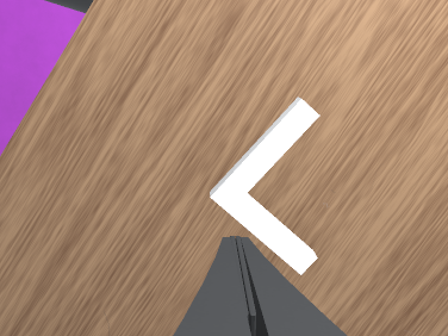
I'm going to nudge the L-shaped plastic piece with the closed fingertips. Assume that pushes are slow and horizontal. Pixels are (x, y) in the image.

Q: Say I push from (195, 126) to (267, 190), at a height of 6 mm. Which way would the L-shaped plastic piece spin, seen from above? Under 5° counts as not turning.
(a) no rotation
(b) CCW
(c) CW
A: a
